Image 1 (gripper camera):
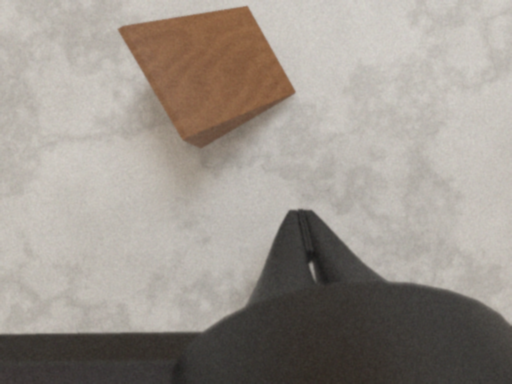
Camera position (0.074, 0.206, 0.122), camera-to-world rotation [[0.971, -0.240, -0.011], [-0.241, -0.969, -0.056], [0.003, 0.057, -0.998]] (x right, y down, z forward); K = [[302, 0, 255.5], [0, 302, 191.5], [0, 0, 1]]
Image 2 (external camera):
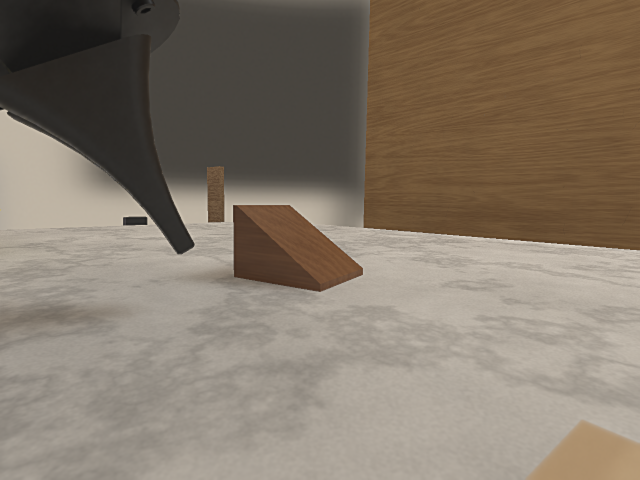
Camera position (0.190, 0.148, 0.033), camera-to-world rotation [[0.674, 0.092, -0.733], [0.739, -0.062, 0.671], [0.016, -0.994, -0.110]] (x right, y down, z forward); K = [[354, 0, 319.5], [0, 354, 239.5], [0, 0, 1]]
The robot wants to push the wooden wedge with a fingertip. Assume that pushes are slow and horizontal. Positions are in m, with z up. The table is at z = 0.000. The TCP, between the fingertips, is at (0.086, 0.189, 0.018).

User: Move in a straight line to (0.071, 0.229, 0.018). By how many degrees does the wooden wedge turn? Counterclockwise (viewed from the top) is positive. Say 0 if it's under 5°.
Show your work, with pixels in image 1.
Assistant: The push goes from (299, 214) to (229, 111).
In image 1, it goes mostly up.
The center of mass is at (206, 79). Projected to the push's height, it's at (203, 72).
The push's line passes through the center of mass.
Pushing up, through the center of mass, slides it with almost no turn.
Answer: 0
